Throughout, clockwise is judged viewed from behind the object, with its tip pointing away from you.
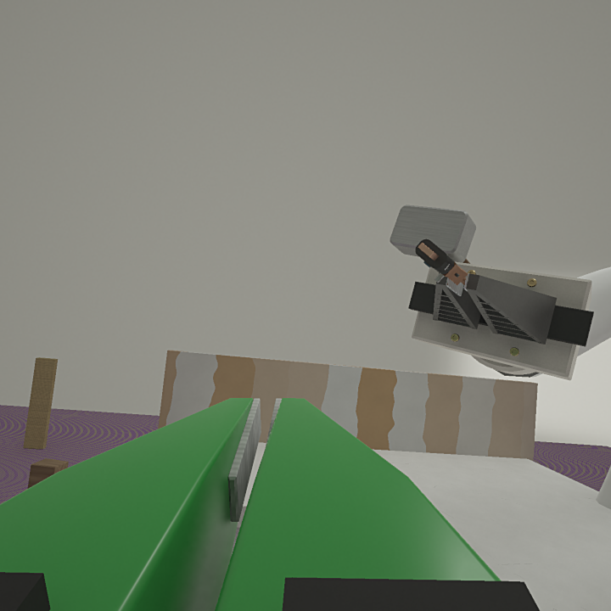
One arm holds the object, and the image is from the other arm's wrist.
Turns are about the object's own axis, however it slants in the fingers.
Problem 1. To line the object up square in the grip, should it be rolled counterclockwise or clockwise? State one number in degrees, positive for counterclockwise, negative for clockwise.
-30
